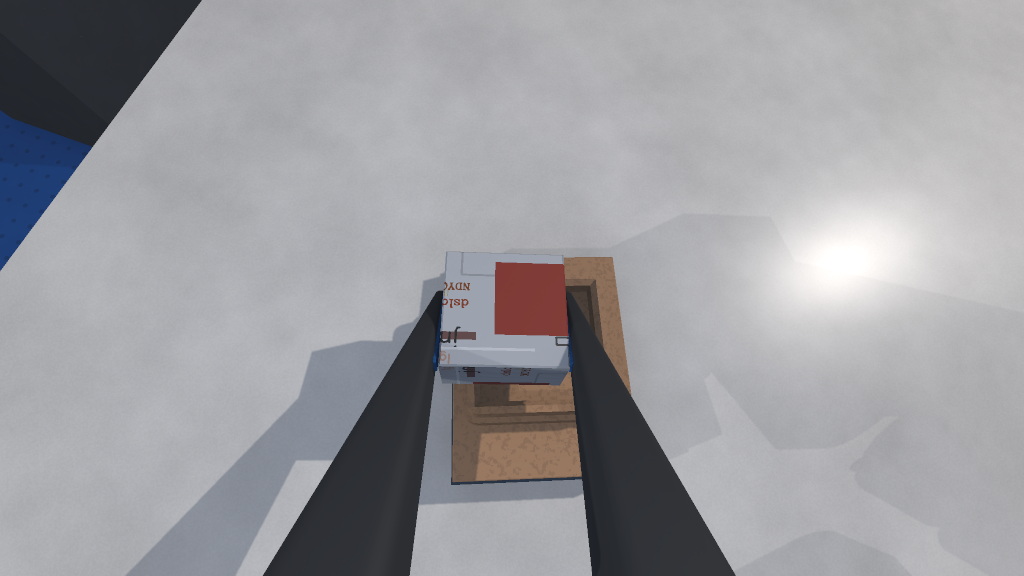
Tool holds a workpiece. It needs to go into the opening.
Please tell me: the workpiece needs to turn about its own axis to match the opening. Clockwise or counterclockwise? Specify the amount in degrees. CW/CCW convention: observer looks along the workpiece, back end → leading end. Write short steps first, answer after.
Across its leading end, its midline runs from [447, 328] to [555, 331]
Matched to the opening, that would run from [447, 330] to [555, 329]
So it's rolled about 2° clockwise
=> Counterclockwise, 2 deg
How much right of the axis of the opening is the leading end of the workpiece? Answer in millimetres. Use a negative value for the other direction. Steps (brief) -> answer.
Leading end at [501, 329], opening at [538, 338]
Gap along the axis ≈ 7.3 mm
Pushed straight in, it lands at [501, 335]
Its miss has a component of 37.2 px left
Scale that way ≈ 2.69 px/mm
Offset = 37.2 / 2.69 = 13.8 mm
=> -13.8
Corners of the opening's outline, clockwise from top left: [478, 284], [591, 283], [604, 397], [480, 401]
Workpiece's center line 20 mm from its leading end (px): [505, 307]
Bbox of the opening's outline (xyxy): [478, 283, 604, 401]
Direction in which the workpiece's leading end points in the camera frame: [-0.07, 0.44, 0.89]
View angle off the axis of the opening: 18 deg
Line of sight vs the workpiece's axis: 22 deg
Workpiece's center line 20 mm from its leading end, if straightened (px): [504, 310]
